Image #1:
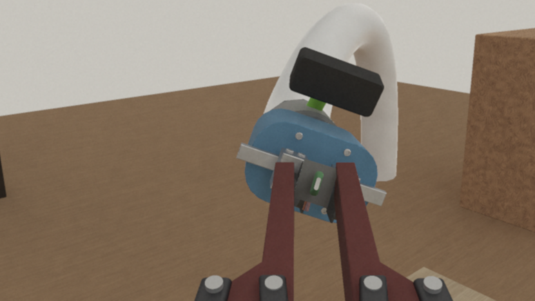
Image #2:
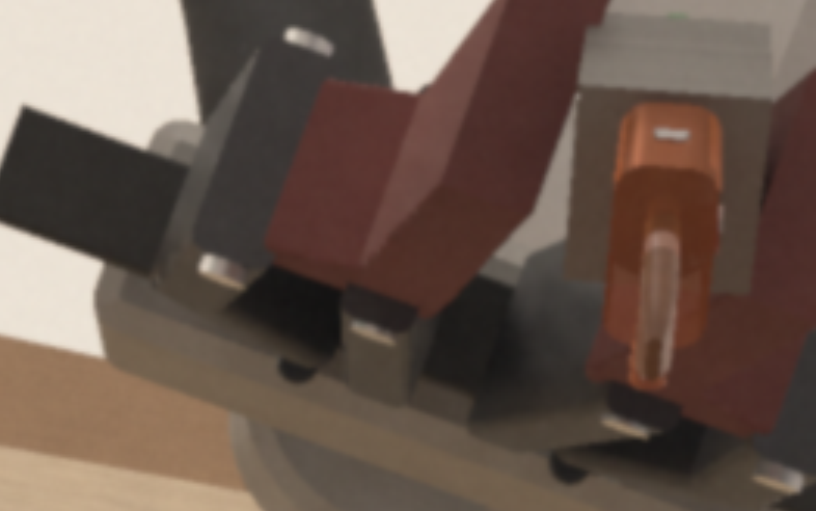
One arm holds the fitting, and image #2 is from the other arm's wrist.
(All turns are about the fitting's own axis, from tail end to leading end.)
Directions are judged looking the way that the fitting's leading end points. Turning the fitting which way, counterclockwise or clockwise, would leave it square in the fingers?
Counterclockwise
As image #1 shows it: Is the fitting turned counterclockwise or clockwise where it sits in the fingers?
Clockwise
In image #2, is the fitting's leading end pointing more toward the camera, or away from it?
Toward
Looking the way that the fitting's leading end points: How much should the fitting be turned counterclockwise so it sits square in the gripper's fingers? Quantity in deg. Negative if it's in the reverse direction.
+17
